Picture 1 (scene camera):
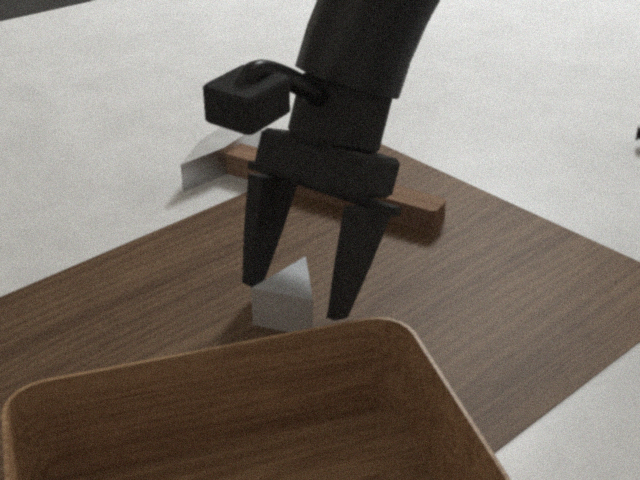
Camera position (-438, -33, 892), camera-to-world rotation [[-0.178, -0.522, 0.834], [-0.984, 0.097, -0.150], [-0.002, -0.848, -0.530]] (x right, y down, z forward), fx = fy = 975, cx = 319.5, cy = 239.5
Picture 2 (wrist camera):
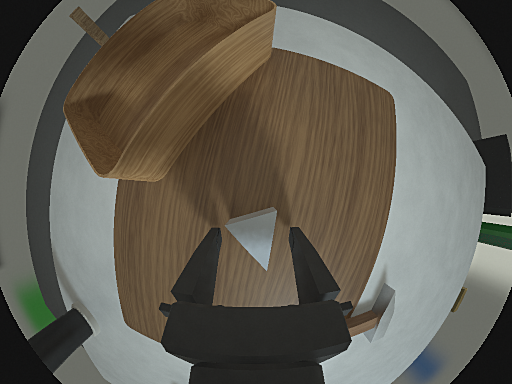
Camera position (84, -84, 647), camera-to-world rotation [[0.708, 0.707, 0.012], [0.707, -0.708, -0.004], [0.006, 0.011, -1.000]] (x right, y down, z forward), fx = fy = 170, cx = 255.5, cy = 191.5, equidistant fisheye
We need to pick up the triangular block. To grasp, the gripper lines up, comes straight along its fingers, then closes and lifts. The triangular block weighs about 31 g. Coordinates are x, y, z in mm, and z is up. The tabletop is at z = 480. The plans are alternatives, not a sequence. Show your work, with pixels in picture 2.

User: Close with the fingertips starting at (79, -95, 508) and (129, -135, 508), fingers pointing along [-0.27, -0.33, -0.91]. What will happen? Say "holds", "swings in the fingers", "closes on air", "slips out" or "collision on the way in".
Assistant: Open fingertips: (241, 195) and (250, 266)
Their height above the table: 28 mm
Way in: a finger hits the triangular block at (264, 268).
Answer: collision on the way in

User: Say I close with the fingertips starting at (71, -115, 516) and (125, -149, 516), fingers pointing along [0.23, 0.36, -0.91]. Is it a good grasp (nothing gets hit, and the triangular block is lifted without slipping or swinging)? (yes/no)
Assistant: Open fingertips: (215, 206) and (235, 278)
Their height above the table: 36 mm
Way in: clear.
Between the pads: nothing. They close 6 mm short of it.
Answer: no

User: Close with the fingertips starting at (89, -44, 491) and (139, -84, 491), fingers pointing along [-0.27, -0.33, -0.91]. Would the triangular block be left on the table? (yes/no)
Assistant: Open fingertips: (289, 163) and (296, 230)
Their height above the table: 11 mm
Way in: clear.
Between the pads: nothing. They close 14 mm to the side of it.
Answer: yes

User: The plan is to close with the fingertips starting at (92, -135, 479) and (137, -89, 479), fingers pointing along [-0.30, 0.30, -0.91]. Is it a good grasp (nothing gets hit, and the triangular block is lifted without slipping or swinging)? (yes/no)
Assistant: Open fingertips: (226, 231) and (288, 230)
Their height above the table: -1 mm
Way in: a finger hits the table at (289, 239).
Answer: no
